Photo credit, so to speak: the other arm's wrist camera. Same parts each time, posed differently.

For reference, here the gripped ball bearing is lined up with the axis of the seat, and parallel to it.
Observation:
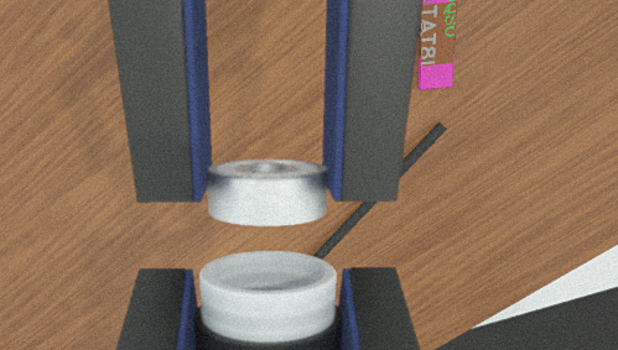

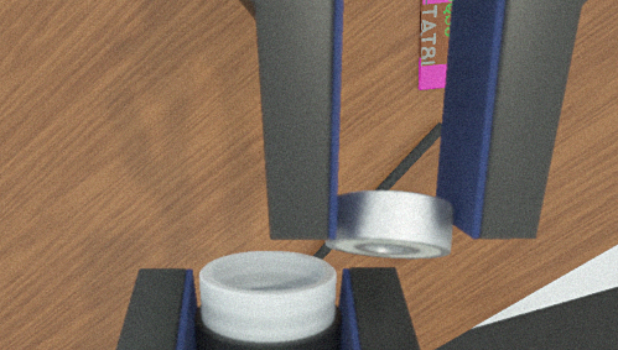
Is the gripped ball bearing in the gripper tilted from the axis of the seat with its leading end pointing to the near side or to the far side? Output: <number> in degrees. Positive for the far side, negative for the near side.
-25.6
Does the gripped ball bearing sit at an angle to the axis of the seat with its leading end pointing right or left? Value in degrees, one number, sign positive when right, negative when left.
-3.4
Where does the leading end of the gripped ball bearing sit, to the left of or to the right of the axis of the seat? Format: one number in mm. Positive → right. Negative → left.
22.0
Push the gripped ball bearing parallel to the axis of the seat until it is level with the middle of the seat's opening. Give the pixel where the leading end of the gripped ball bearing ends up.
[384, 282]

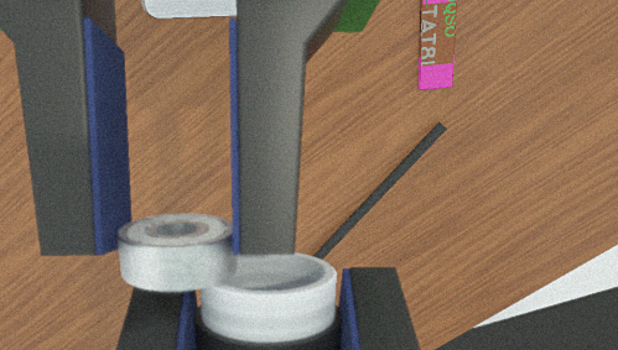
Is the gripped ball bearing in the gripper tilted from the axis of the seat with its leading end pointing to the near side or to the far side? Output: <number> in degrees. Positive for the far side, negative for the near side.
2.3
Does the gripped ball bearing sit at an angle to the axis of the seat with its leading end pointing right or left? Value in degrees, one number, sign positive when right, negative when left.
0.2
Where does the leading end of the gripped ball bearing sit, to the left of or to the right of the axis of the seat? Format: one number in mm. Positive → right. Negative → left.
-17.0
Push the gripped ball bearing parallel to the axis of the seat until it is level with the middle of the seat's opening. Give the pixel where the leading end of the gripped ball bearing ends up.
[180, 271]

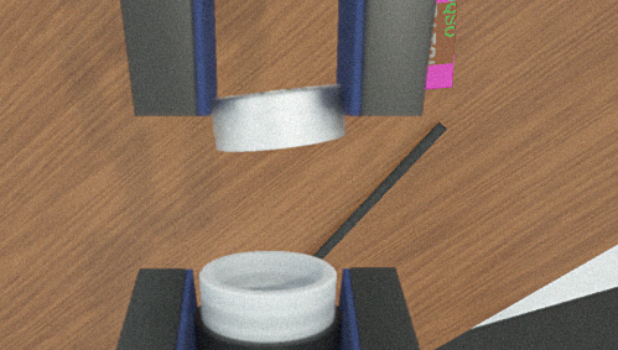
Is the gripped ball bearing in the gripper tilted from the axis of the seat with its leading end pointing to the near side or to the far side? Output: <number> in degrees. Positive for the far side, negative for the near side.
-1.2
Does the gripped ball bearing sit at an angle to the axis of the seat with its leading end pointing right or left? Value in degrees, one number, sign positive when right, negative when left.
6.5
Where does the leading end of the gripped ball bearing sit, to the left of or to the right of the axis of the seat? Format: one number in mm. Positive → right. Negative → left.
2.3
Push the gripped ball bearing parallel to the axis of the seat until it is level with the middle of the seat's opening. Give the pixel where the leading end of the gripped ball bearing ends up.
[280, 280]

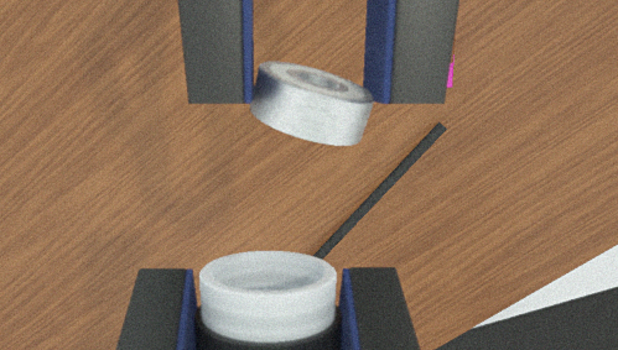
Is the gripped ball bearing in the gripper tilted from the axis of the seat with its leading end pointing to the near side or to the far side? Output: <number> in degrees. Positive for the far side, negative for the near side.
10.7
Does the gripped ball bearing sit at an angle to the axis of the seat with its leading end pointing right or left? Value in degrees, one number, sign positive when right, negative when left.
-14.6
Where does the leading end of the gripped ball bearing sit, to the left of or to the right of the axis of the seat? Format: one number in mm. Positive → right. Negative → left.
7.2
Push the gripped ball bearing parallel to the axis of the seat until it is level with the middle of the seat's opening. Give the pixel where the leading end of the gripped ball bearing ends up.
[303, 257]

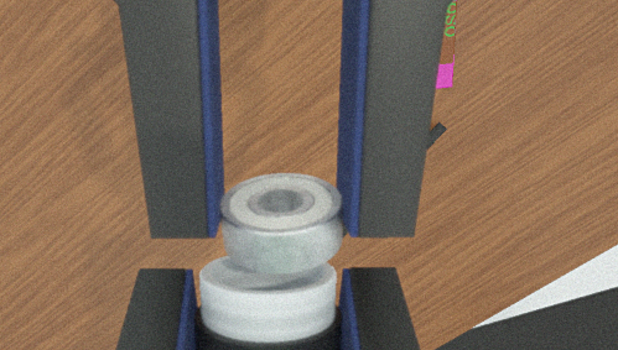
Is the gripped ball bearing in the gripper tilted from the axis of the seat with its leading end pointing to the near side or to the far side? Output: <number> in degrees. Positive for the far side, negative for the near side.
16.8
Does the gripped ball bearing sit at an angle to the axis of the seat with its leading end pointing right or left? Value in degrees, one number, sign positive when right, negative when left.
3.0
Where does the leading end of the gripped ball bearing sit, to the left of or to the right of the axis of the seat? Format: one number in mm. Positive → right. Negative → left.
2.8
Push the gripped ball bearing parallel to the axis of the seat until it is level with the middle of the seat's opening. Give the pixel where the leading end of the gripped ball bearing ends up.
[282, 274]

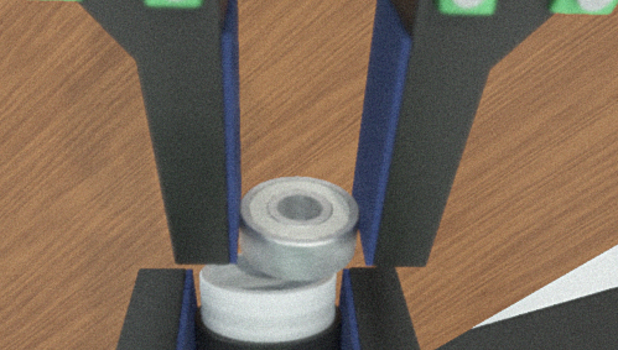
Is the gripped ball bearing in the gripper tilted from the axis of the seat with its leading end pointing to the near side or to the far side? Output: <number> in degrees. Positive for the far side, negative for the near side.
21.1
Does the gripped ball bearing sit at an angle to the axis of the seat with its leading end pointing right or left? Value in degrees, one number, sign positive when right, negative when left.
-1.7
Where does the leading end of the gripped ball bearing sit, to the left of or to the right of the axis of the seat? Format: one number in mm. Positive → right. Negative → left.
5.7
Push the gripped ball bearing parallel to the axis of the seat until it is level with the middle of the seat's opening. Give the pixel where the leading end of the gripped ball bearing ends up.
[297, 270]
